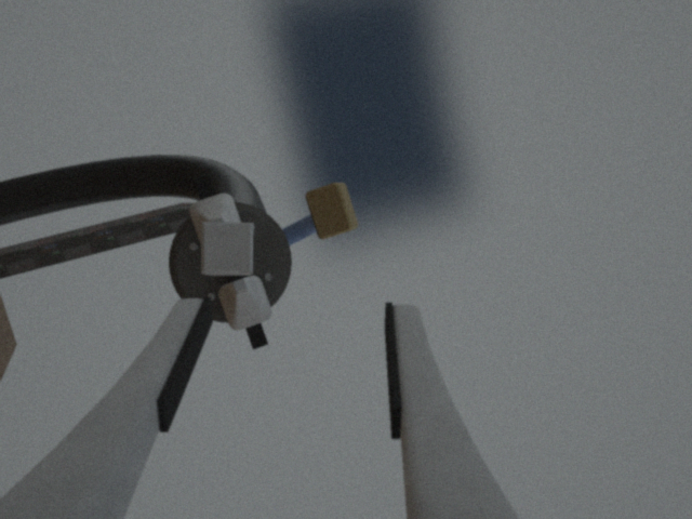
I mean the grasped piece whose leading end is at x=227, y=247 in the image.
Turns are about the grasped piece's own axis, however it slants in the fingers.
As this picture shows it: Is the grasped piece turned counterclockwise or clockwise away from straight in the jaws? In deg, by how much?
19.6° clockwise
